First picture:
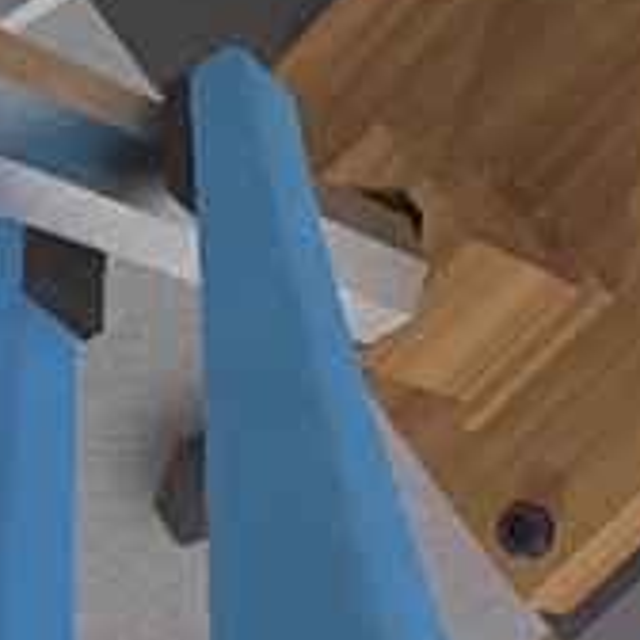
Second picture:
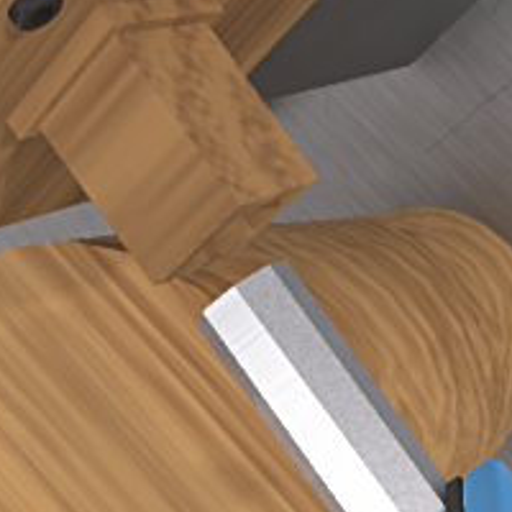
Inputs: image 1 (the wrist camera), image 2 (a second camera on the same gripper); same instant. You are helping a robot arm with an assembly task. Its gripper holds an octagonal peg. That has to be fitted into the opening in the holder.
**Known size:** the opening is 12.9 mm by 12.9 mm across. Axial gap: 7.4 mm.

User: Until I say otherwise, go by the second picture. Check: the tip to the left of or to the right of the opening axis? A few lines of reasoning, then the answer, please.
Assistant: Tip at (240, 292), opening at (238, 232)
Gap along the axis ≈ 7.4 mm
Pushed straight in, it lands at (205, 244)
Its miss has a component of 33.4 px to the left
Scale that way ≈ 8.0 px/mm
Offset = 33.4 / 8.0 = 4.2 mm
Answer: left
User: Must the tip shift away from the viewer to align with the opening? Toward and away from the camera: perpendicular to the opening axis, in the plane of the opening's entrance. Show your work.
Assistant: The second picture: tip at (240, 292), opening at (238, 232)
The first picture: tip at (365, 273), opening at (364, 239)
Let g be the gap along the axis, d the offset away from the second picture's camera, and s the offset to the right in the second picture
s ≈ -4.2 mm
In the second picture it looks 6.2 mm out along the axis: 0.98 g + 0.19 d = 6.2
In the first picture it looks 3.0 mm across the axis (down is positive): -0.89 d + 0.46 s = 3.0
Solving: g = 7.4 mm, d = -5.5 mm
Answer: yes
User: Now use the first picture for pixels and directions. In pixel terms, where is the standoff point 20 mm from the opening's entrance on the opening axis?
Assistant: (260, 193)
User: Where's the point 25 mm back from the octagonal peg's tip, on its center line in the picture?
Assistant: (225, 216)
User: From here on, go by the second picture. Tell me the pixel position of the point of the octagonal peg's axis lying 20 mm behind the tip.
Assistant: (336, 424)
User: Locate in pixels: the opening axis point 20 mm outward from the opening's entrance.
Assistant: (330, 359)
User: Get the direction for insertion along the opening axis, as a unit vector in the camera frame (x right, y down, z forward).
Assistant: [-0.59, -0.81, 0.00]
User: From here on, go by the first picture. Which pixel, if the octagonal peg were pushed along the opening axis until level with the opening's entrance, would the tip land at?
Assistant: (402, 288)
